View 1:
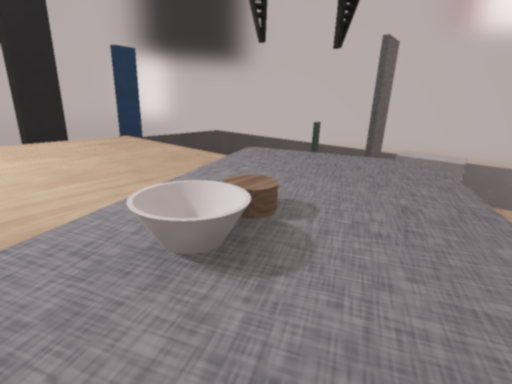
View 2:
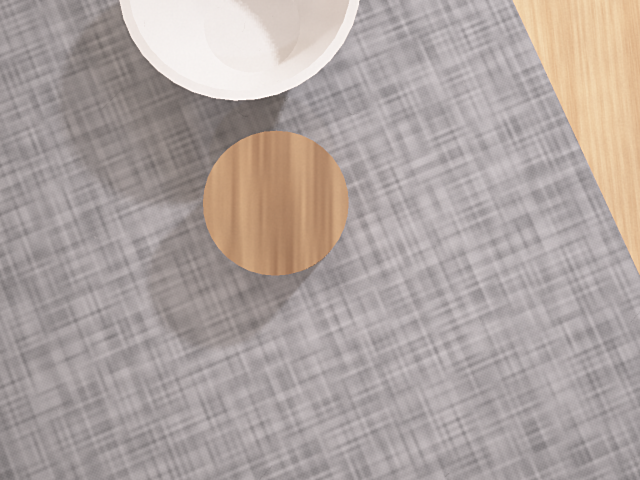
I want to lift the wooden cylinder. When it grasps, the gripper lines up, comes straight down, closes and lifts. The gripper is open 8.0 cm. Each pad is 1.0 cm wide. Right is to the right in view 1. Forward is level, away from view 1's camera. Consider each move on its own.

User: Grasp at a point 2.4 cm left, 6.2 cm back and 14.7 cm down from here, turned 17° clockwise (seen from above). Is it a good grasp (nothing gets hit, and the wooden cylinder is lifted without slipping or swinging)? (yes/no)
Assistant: no

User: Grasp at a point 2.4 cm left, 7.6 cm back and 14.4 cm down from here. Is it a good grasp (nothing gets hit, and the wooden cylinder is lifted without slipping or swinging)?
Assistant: No.

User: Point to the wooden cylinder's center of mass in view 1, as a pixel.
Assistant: [250, 194]

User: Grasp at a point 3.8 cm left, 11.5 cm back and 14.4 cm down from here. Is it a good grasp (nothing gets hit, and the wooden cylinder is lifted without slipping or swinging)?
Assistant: No

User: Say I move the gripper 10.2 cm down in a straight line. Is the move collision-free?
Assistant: Yes.
